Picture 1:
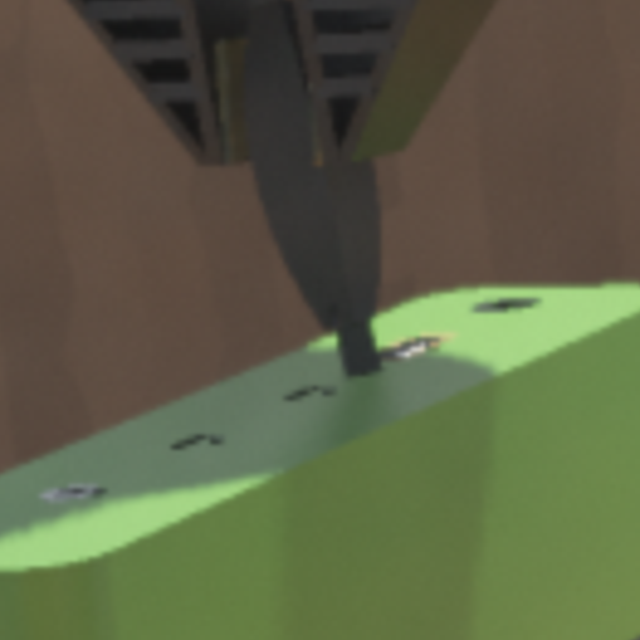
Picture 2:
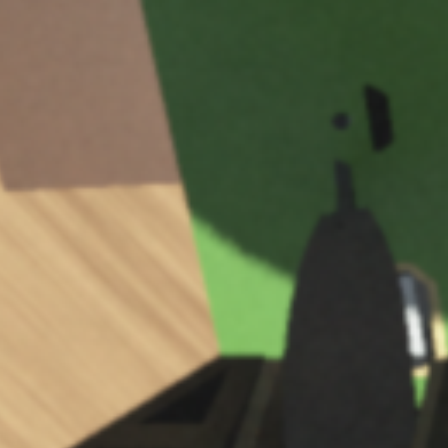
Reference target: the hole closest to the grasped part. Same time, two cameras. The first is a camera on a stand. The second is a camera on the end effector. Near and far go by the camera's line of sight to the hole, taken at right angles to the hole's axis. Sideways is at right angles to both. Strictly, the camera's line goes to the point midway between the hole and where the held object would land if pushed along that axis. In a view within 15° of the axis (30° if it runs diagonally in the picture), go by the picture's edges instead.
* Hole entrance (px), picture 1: (302, 393)
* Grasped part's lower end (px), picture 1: (361, 375)
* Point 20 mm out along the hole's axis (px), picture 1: (285, 240)
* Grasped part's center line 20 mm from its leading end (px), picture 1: (326, 225)
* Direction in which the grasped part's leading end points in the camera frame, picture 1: [0.23, 0.97, 0.02]
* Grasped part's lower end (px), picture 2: (345, 183)
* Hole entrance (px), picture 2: (379, 118)
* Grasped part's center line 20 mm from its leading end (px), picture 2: (351, 331)
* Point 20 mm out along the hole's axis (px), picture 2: (336, 243)
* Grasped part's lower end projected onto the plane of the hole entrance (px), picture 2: (347, 179)
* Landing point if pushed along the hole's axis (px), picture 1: (362, 380)
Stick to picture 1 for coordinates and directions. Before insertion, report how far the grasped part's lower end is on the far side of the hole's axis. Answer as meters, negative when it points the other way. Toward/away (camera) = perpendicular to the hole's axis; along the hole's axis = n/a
0.004
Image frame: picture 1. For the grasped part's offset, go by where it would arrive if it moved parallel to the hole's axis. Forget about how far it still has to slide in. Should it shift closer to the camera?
Yes
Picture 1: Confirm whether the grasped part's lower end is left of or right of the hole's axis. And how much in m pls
Right, 0.008 m
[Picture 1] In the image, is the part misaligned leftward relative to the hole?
No
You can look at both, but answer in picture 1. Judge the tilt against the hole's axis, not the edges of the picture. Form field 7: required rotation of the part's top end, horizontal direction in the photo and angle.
Right, 7.1°
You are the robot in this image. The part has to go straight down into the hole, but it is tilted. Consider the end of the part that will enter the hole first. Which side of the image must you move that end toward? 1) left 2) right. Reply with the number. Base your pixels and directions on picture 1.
1
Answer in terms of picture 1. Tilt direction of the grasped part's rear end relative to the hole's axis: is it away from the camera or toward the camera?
Away
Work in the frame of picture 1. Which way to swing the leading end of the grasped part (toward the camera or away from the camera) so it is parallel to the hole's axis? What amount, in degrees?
Away, 13.6 degrees
